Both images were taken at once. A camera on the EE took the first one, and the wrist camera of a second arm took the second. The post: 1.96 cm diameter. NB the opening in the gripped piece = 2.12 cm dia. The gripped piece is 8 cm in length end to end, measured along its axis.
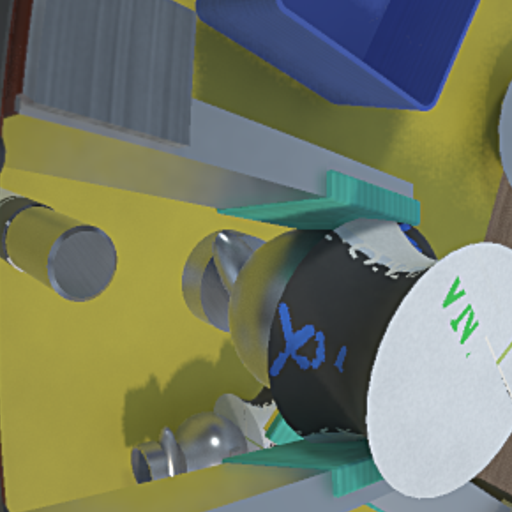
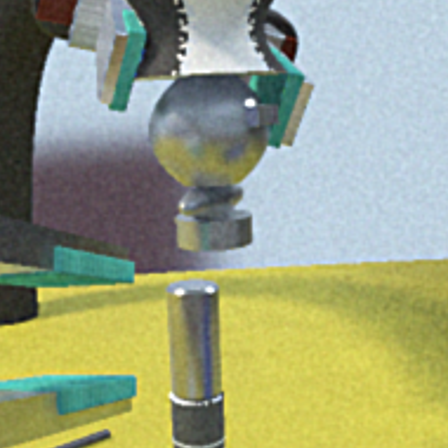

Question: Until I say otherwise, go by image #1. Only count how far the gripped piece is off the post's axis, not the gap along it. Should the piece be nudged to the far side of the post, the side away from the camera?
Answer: No

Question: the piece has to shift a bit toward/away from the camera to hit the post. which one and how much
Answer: toward, 27.6 mm

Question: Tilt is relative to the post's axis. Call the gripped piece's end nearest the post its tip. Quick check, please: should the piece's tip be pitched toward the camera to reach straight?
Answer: No

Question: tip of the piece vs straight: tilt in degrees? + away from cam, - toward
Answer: -3°

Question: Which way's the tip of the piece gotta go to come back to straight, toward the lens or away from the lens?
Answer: Away

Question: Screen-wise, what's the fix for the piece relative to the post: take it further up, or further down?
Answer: Take it further down on the screen.

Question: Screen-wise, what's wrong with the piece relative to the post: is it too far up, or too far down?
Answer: It's too far up on the screen.
